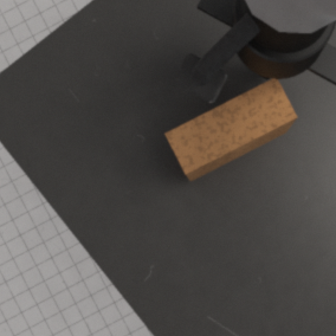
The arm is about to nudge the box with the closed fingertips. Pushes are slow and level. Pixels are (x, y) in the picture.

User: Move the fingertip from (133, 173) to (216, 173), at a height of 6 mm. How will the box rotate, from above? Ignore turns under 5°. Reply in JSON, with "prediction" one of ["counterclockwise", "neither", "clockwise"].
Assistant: {"prediction": "counterclockwise"}
